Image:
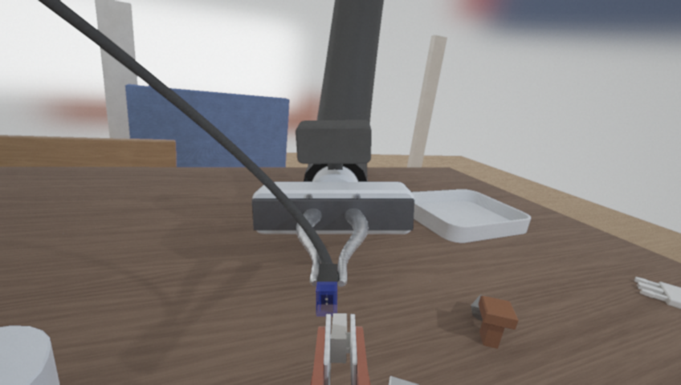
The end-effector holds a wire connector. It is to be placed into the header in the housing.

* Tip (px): (340, 322)
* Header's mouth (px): (326, 303)
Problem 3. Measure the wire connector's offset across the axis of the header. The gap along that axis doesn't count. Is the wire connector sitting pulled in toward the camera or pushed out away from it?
Pushed out away from the camera, 2 mm.
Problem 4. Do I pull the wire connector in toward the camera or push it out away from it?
Pull it in toward the camera, 2 mm.
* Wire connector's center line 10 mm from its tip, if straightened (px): (340, 341)
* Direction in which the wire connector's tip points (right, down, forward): [0.04, -0.22, 0.97]
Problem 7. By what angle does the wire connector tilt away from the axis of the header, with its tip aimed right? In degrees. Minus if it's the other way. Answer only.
2
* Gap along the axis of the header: 7 mm
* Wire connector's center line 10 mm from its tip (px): (338, 341)
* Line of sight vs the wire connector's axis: 34 degrees
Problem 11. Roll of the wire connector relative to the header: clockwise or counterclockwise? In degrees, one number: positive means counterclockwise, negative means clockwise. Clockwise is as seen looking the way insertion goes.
0
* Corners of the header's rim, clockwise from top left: (319, 294), (333, 294), (333, 312), (320, 312)
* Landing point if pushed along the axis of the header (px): (340, 310)
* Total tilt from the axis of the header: 2 degrees
